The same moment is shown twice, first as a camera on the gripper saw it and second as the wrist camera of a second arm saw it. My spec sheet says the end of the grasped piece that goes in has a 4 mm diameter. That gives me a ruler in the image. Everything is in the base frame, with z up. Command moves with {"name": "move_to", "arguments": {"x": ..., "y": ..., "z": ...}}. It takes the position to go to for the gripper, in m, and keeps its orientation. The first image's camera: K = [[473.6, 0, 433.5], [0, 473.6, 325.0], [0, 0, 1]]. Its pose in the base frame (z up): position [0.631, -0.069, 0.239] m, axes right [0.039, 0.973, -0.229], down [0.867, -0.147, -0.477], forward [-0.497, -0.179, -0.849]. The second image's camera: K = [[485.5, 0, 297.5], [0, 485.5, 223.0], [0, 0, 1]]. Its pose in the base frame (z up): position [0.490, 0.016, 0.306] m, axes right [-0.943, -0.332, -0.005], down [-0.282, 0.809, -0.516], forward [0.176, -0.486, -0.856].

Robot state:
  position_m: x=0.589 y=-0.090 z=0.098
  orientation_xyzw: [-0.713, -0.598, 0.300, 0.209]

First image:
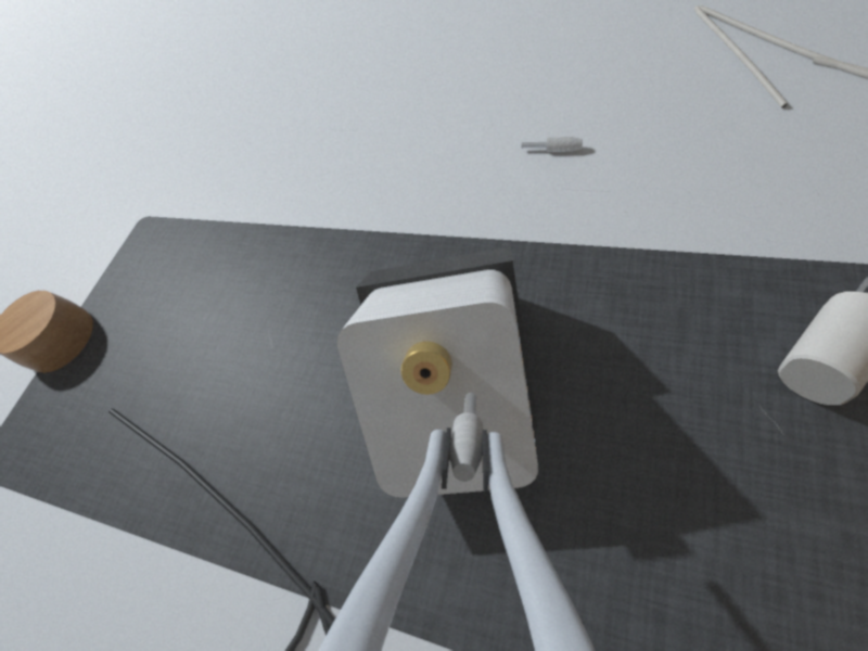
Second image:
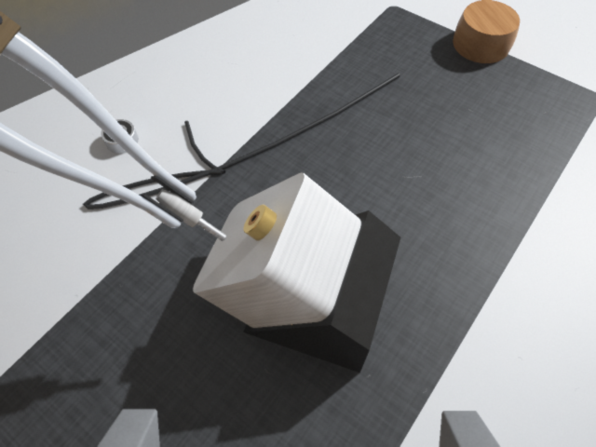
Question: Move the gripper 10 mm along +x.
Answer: {"name": "move_to", "arguments": {"x": 0.599, "y": -0.090, "z": 0.098}}

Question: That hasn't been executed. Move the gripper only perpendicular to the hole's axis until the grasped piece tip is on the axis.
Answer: {"name": "move_to", "arguments": {"x": 0.584, "y": -0.106, "z": 0.104}}
